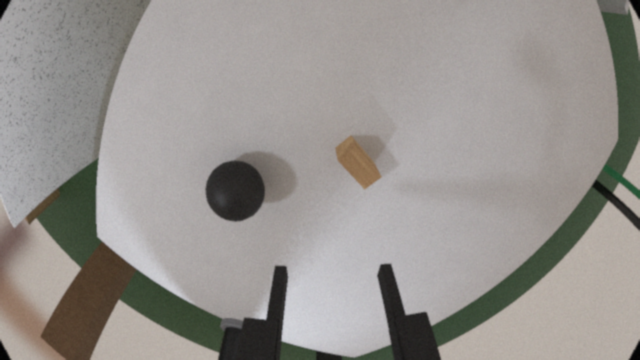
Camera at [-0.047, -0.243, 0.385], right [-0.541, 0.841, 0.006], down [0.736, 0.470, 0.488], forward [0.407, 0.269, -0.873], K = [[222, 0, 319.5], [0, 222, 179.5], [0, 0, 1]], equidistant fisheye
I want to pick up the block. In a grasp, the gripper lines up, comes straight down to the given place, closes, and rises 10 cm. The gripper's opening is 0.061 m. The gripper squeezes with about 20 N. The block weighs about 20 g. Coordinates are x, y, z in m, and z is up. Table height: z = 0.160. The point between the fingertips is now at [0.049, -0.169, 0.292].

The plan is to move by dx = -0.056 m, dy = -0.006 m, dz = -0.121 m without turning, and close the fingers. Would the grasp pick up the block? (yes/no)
no

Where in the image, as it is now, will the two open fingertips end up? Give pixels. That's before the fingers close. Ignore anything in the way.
[322, 136] and [381, 138]

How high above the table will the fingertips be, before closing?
0.011 m

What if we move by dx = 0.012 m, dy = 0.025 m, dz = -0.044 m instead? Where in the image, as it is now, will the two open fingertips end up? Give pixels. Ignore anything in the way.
[311, 247] and [379, 245]

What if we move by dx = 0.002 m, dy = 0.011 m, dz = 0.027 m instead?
[298, 309] and [395, 305]

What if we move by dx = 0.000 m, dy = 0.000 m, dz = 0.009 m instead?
[286, 281] and [380, 279]

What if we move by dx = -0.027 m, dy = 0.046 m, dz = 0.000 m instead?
[367, 270] and [444, 261]

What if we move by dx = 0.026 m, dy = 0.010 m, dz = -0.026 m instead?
[286, 264] and [359, 263]

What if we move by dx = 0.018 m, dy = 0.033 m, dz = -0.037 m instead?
[315, 259] and [382, 257]

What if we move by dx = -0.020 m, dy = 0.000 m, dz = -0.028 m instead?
[304, 225] and [388, 223]

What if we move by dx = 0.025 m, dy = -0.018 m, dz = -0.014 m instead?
[254, 262] and [334, 264]
